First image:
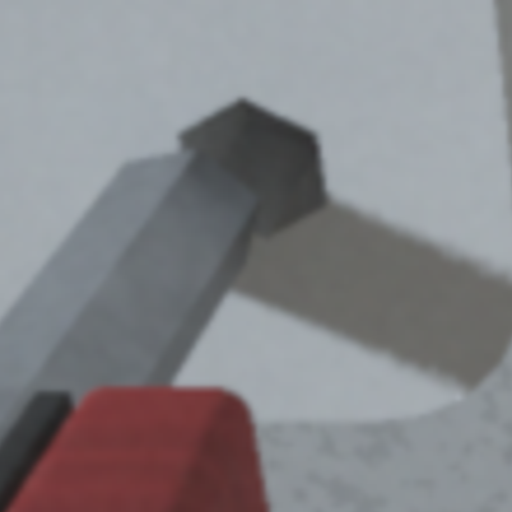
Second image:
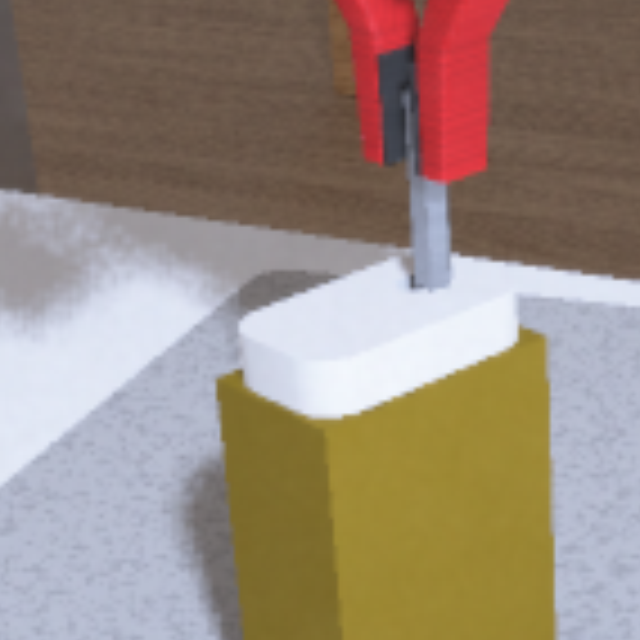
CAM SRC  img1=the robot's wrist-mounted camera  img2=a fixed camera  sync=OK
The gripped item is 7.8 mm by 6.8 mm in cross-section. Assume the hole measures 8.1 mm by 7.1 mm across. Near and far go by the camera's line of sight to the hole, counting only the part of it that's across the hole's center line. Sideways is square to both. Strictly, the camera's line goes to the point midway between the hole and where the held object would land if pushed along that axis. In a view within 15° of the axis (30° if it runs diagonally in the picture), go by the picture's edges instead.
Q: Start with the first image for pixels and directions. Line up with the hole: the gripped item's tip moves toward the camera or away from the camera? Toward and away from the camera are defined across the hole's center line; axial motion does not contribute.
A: Toward
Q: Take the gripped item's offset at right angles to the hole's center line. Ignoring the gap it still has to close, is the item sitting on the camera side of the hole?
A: No
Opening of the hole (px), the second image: (413,283)
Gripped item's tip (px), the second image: (434,283)
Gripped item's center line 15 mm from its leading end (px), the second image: (429,210)
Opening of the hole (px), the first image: (253,169)
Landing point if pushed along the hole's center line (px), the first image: (190,206)
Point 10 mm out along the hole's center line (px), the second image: (410,234)
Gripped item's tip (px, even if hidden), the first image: (189,208)
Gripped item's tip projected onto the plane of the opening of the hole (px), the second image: (434,284)
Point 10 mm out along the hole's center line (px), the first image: (185,274)
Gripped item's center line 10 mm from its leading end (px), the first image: (114,316)
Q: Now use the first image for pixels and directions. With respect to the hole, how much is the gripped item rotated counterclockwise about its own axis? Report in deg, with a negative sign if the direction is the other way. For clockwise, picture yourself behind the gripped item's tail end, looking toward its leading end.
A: -18.2
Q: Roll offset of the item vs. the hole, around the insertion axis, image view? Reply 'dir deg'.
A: cw 18.2
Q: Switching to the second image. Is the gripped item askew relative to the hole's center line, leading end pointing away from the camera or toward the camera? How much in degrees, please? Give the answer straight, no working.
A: 0.0°
